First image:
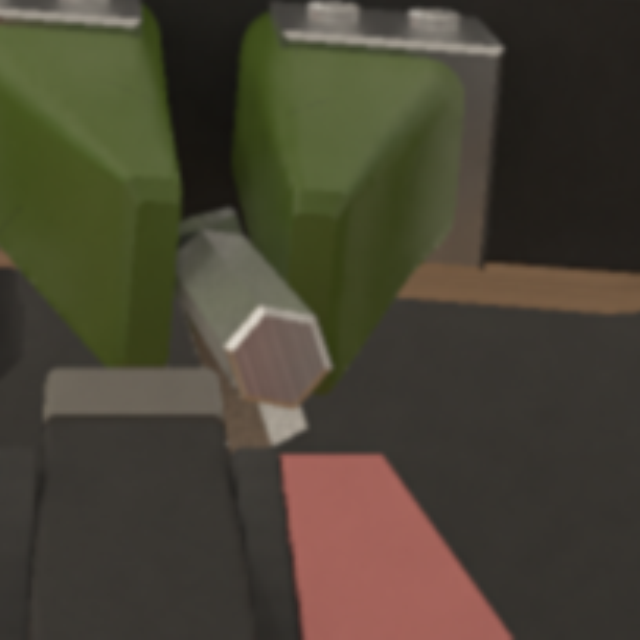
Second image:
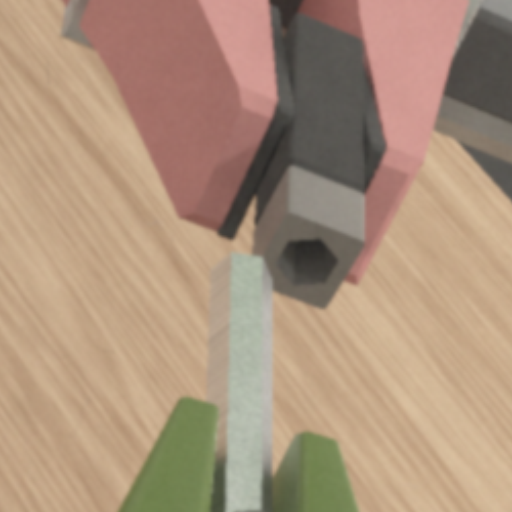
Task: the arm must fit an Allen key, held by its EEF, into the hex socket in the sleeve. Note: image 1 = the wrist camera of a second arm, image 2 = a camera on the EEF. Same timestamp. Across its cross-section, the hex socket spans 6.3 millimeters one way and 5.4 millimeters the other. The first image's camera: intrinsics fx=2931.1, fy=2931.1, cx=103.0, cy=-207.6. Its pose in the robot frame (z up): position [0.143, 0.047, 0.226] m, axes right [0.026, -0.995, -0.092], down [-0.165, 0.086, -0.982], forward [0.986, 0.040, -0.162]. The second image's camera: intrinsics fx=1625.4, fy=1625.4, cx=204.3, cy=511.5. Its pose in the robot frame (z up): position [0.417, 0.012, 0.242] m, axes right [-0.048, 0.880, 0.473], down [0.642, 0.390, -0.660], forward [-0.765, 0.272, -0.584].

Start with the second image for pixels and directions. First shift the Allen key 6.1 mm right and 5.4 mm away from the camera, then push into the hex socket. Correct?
No. Swing the Allen key's rear end 2° left and 6° toward the camera, pivoting on its leading end. Turn it 18° counterclockwise, as seen from its rear end. Then make that move, and push it straight in.
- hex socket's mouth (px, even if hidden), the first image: (132,462)
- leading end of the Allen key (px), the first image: (278,358)
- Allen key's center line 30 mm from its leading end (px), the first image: (214,272)
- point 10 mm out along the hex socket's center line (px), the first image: (130,405)
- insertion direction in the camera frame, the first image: [0.00, 0.07, -1.00]
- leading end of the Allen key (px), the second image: (241,271)
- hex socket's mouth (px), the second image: (306,262)
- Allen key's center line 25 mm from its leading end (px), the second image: (238,482)
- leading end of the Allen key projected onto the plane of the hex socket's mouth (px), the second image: (245,213)
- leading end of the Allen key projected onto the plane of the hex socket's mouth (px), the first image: (289,407)
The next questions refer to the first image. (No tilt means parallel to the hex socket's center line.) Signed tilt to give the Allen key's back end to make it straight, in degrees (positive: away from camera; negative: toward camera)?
-4°
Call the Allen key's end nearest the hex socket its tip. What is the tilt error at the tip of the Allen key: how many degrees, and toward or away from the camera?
4° toward the camera
